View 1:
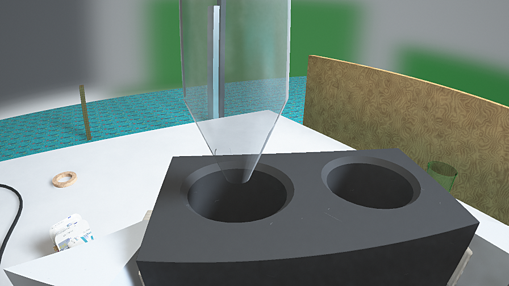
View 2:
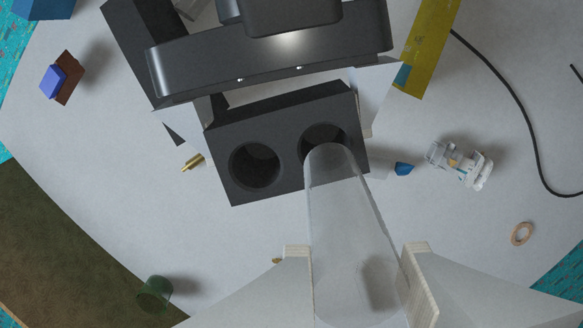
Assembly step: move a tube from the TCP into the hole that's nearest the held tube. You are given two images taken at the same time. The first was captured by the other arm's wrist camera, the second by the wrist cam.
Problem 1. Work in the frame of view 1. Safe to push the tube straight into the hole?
Yes. It's lined up and straight, so push it straight in.

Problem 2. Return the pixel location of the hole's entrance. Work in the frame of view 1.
(236, 186)

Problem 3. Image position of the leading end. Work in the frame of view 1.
(237, 177)

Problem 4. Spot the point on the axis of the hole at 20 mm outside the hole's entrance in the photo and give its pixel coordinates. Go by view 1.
(235, 122)

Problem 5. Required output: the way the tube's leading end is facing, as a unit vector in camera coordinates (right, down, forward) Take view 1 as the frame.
[0.00, 0.92, 0.38]

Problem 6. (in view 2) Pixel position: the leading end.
(325, 151)

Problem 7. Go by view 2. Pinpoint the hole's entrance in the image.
(325, 149)

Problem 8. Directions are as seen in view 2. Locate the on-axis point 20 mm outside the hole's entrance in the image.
(329, 161)

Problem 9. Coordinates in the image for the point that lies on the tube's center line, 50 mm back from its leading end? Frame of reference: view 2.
(335, 190)

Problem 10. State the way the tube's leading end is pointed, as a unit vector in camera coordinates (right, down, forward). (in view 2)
[0.01, -0.35, 0.94]

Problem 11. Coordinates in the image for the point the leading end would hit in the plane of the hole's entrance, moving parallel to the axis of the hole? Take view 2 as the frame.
(325, 150)

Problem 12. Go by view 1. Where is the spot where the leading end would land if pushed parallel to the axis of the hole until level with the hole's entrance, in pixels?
(238, 185)
